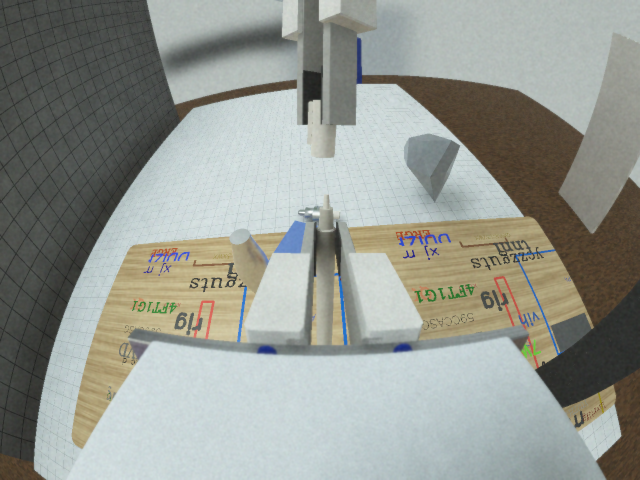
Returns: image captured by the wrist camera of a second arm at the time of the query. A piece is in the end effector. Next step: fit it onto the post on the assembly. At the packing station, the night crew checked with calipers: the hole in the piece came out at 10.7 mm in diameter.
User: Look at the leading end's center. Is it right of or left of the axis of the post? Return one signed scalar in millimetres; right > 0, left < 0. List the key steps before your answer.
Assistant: Leading end at (322, 156), post at (326, 194)
Gap along the axis ≈ 23.4 mm
Pushed straight on, it lands at (322, 194)
Its miss has a component of 4.0 px left
Scale that way ≈ 1.65 px/mm
Offset = 4.0 / 1.65 = 2.4 mm
=> -2.4
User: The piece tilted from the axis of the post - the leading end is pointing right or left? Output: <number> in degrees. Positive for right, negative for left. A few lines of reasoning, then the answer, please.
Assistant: Leading end at (322, 156)
10 mm back along its center line: (323, 139)
If it were straight, that would be at (322, 139)
The difference has a component of 0.8 px right
At about 1.74 px/mm, that's 0.8 / 1.74 = 0.5 mm
Its rear end leans asin(0.5 / 10) = 3° that way, so its leading end points left
=> -3
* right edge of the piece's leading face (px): (334, 156)
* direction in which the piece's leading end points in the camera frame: [-0.05, 0.88, 0.47]
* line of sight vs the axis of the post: 77°
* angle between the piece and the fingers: 5°
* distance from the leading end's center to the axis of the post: 2.5 mm
